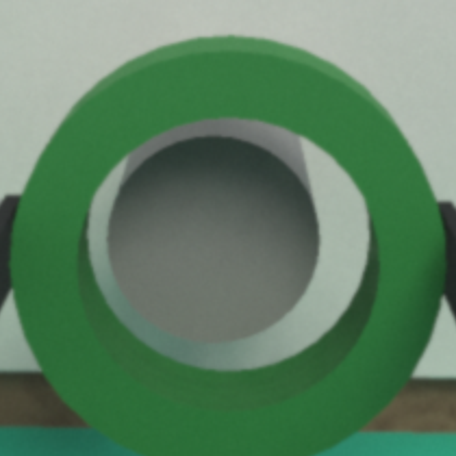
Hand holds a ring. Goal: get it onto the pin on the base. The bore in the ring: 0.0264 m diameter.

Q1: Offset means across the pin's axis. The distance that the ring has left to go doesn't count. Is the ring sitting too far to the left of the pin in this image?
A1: No
